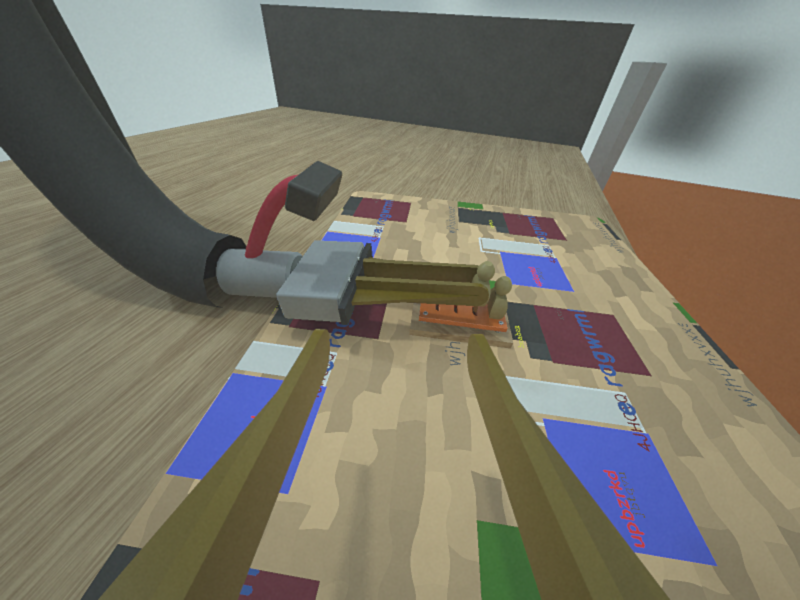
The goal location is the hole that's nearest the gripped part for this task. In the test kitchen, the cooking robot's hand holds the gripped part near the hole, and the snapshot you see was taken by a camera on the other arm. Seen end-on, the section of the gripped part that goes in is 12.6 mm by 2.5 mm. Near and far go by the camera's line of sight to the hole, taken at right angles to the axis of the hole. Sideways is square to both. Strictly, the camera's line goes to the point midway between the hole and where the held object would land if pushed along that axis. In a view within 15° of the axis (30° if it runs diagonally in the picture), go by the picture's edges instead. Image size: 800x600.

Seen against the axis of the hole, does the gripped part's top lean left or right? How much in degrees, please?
0 deg
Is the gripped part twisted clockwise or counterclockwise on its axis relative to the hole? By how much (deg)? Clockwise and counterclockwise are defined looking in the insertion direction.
Can't tell exactly from this view: somewhere between 20 deg clockwise and 8 deg counterclockwise. A closer look or another angle would help.
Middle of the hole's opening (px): (474, 310)
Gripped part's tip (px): (474, 308)
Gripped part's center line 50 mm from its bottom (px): (487, 264)
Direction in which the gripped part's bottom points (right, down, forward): [-0.06, 0.76, 0.65]
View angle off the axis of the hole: 50 deg
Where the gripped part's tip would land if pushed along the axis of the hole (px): (474, 309)
